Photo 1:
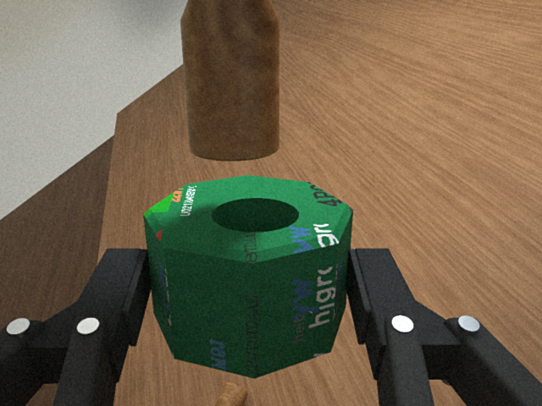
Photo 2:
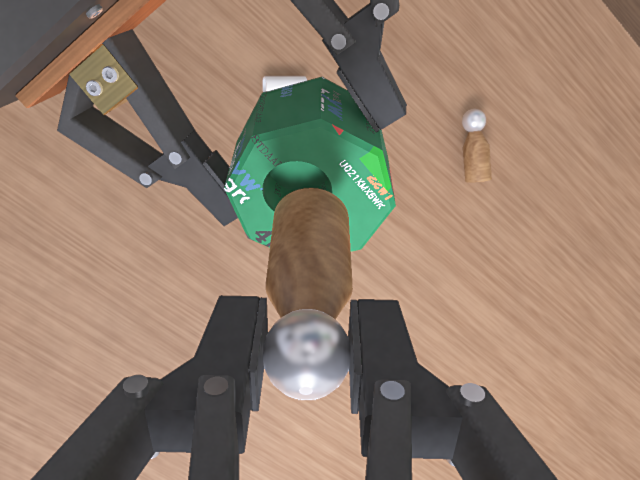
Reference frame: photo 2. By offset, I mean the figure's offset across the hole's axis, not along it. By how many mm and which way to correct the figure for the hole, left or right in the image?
4.9 mm left
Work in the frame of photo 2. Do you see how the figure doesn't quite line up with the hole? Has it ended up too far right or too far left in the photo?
It's ended up too far right.
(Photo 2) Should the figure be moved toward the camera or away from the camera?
away from the camera
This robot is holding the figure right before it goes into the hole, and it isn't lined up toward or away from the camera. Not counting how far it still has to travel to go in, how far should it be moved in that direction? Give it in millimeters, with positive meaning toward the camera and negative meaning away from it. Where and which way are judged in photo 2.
-2.1 mm
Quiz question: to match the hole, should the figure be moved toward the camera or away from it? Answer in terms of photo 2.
Away from it
